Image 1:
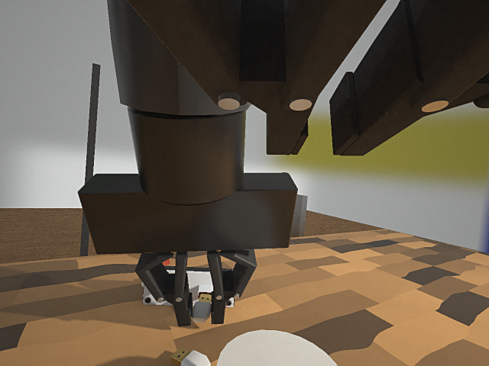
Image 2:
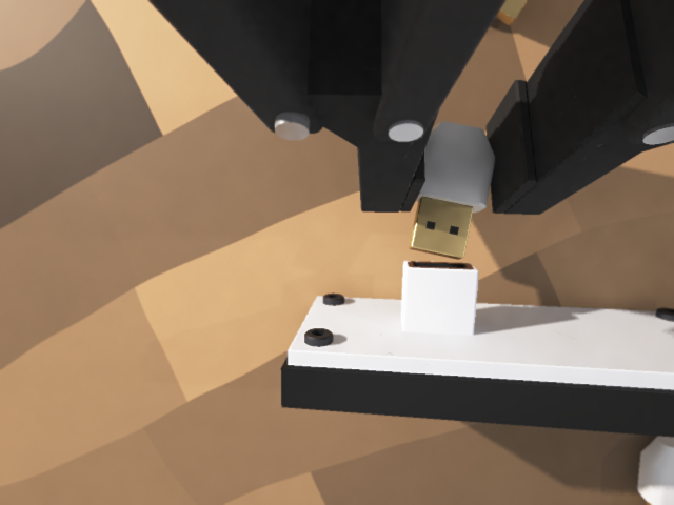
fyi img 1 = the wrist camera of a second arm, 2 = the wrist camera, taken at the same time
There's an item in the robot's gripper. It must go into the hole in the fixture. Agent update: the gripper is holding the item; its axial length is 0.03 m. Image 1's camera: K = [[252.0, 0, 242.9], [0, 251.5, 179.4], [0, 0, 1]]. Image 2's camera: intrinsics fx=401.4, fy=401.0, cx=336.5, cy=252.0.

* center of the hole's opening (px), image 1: [205, 295]
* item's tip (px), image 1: [206, 296]
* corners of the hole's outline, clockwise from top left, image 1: [199, 293], [211, 293], [211, 297], [199, 297]
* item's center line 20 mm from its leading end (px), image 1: [201, 311]
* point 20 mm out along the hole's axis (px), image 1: [204, 305]
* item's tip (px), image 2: [435, 253]
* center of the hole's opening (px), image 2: [439, 265]
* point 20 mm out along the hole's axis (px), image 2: [445, 177]
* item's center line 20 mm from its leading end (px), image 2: [452, 170]
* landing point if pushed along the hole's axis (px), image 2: [434, 266]
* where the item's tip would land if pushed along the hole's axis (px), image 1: [206, 294]

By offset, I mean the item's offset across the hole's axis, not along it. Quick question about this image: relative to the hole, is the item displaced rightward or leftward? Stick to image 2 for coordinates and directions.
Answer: It's displaced leftward.

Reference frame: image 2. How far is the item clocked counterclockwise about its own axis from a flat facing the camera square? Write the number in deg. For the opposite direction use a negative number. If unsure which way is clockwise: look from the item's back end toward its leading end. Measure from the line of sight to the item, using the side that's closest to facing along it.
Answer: 10

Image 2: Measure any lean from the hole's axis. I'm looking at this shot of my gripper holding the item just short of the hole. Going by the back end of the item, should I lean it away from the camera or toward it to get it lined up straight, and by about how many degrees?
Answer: Toward the camera, 19°

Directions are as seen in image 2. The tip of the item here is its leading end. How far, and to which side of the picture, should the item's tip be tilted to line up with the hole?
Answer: 7° to the right

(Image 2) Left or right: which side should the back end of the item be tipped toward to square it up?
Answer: Left
